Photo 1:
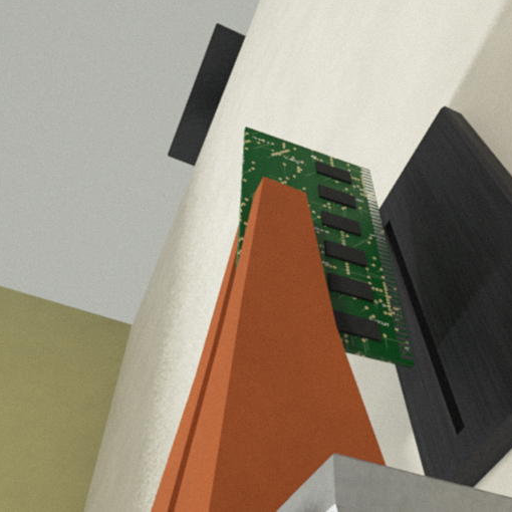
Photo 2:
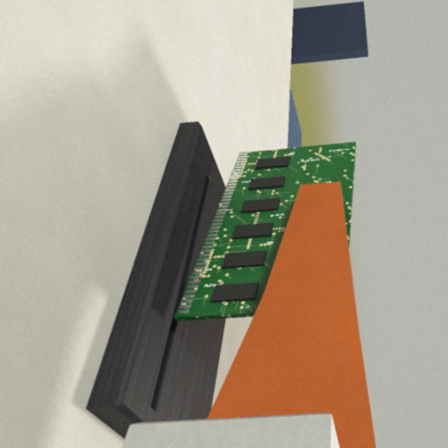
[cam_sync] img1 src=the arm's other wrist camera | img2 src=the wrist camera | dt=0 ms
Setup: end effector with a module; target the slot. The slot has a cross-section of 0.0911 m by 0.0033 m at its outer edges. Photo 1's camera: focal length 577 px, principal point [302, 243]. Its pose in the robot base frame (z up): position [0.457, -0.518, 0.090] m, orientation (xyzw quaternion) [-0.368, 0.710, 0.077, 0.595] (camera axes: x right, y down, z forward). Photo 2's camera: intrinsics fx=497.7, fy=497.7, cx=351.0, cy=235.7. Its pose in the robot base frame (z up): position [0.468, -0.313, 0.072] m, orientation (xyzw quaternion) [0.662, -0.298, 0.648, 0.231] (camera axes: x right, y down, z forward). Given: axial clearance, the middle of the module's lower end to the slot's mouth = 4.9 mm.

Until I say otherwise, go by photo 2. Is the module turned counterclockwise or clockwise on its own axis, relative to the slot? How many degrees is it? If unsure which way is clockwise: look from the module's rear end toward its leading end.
8 deg clockwise

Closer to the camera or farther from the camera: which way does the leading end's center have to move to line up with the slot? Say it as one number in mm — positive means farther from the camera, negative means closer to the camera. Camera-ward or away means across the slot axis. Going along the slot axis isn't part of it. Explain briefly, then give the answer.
Photo 2: leading end at [213, 221], slot at [186, 271]
Photo 1: leading end at [387, 251], slot at [414, 303]
Let g be the gap along the axis, d the offset away from photo 2's camera, and s the offset downward in photo 2
s ≈ -16.2 mm
In photo 2 it looks 10.1 mm out along the axis: 0.93 g + 0.37 d + 0.02 s = 10.1
In photo 1 it looks -12.6 mm across the axis (down is positive): -0.99 d - 0.17 s = -12.6
Solving: g = 5.0 mm, d = 15.5 mm
Answer: -15.5

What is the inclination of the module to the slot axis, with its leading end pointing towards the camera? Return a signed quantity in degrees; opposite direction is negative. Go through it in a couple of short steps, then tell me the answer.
If it were straight, the module would be seen about 72° from end-on
It's seen about 68° from end-on
Its rear end leans 72 - 68 = 4° closer to the camera, so its leading end points farther from the camera
Answer: -4
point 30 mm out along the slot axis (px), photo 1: [322, 270]
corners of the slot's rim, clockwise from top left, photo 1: [388, 219], [462, 423], [454, 432], [384, 227]
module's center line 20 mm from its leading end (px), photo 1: [331, 234]
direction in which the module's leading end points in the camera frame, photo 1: [0.92, 0.27, 0.30]
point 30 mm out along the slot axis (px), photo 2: [277, 263]
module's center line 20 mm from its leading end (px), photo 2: [267, 216]
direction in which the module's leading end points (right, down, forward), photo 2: [-0.99, 0.07, 0.12]
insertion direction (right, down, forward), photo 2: [-1.00, 0.08, 0.05]
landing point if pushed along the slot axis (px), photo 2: [199, 222]
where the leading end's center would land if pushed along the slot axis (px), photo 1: [400, 256]

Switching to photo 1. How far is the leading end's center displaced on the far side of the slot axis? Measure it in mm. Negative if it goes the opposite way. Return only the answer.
19.1
